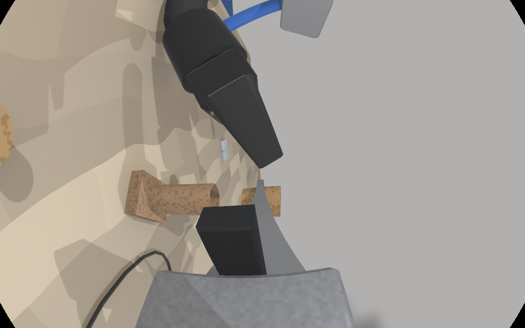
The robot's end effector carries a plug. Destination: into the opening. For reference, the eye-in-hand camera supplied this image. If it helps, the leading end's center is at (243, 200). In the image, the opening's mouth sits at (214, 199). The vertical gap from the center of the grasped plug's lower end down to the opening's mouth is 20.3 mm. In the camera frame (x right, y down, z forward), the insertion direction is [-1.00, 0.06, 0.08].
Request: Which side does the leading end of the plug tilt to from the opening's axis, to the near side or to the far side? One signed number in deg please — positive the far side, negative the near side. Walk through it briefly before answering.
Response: If it were straight, the plug would be seen about 79° from end-on
It's seen about 77° from end-on
Its rear end leans 79 - 77 = 2° to the near side, so its leading end points to the far side
So: 2

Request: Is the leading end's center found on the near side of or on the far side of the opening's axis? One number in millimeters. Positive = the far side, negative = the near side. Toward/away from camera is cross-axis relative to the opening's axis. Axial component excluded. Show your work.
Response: Leading end at (243, 200), opening at (214, 199)
Gap along the axis ≈ 20.3 mm
Pushed straight in, it lands at (215, 201)
Its miss has a component of 0.2 px to the far side
Scale that way ≈ 0.48 px/mm
Offset = 0.2 / 0.48 = 0.4 mm
So: 0.4
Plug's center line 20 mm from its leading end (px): (273, 201)
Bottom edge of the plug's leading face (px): (243, 212)
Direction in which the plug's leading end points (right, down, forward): [-0.99, 0.00, 0.12]
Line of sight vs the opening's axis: 70°
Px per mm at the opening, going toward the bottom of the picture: 1.4
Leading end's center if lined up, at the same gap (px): (243, 198)
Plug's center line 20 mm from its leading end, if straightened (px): (273, 199)
